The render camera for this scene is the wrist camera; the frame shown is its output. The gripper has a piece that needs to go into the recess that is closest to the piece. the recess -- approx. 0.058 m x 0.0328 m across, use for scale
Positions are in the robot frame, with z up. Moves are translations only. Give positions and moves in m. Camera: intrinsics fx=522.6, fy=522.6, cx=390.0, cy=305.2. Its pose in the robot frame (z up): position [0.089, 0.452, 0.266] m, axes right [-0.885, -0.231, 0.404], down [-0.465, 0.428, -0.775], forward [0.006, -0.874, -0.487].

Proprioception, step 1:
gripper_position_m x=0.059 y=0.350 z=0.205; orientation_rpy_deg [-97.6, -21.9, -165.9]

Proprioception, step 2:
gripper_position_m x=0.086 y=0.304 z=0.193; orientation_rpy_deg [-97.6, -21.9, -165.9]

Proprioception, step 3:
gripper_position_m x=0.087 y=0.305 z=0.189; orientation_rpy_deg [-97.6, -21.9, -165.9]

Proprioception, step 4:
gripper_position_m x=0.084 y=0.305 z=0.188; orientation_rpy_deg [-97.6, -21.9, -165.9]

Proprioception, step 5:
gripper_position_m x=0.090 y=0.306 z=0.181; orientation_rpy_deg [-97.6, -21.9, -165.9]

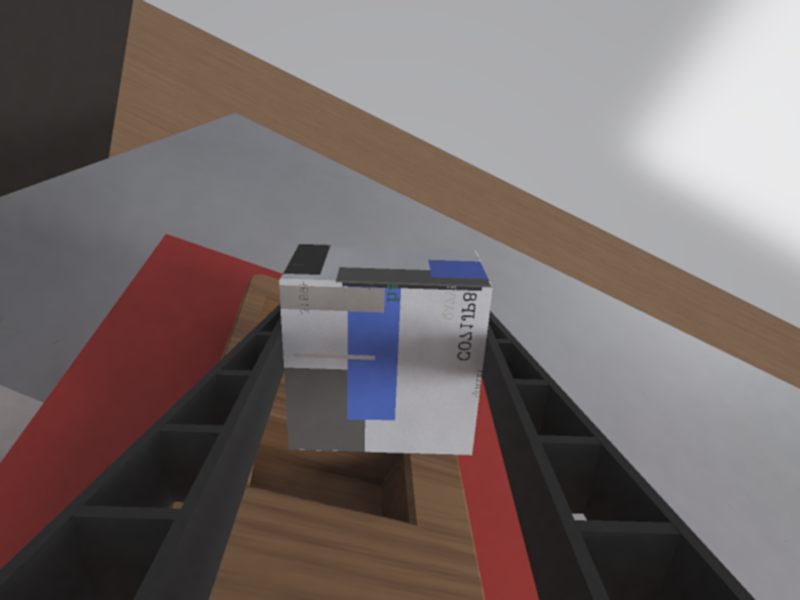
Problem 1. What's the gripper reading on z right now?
0.181 m

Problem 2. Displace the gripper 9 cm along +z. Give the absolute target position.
x=0.090 y=0.306 z=0.271

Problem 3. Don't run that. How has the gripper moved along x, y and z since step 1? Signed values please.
x=0.031 y=-0.044 z=-0.024
